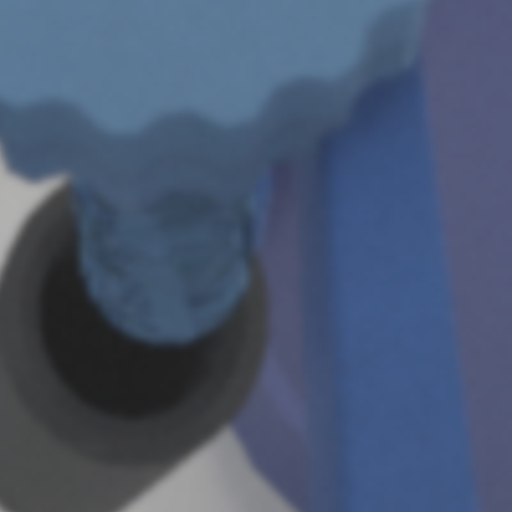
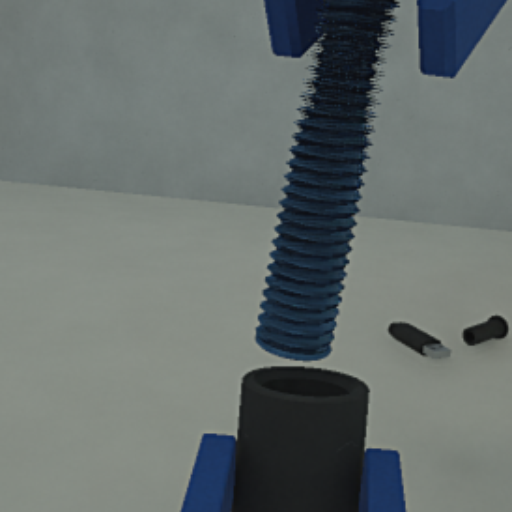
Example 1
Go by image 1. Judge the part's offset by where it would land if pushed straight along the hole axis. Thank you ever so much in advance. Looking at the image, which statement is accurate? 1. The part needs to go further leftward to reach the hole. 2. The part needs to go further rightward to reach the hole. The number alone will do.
1

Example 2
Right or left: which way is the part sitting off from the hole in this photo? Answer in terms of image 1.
right

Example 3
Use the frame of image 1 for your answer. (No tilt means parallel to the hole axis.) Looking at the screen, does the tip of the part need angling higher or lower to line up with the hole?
Higher

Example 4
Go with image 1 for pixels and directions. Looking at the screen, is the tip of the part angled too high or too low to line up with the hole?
Too low

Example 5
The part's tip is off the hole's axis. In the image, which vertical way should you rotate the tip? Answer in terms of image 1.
Up

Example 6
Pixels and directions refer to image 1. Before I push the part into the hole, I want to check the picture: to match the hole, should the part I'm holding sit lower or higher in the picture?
lower

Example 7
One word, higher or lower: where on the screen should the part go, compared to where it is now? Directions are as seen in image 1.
lower

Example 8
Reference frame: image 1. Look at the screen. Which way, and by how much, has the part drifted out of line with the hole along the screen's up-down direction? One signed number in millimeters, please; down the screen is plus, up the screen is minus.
-2.7 mm

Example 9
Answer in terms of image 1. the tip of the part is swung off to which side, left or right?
right

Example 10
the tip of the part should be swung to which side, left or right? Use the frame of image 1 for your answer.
left
